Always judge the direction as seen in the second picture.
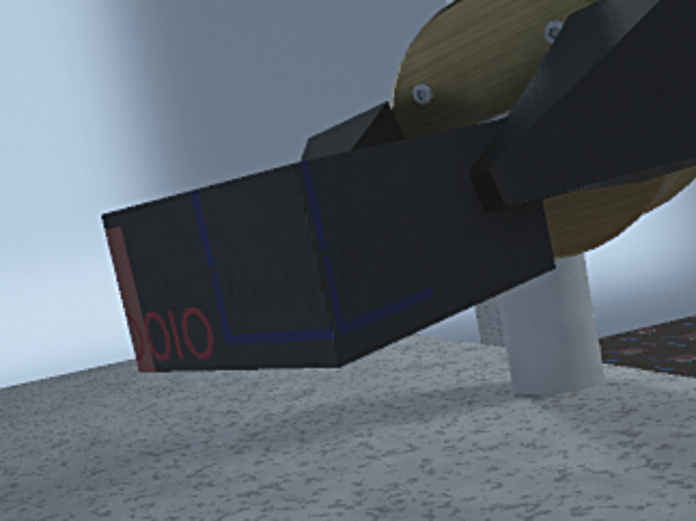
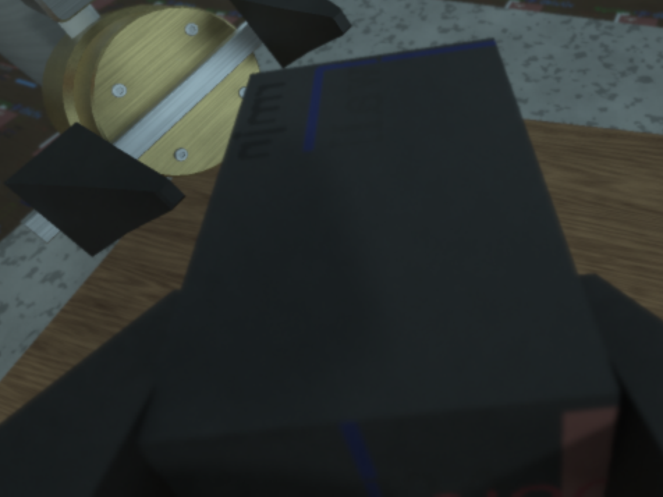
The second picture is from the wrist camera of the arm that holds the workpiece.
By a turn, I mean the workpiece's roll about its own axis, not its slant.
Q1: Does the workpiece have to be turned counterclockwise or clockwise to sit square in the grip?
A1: clockwise
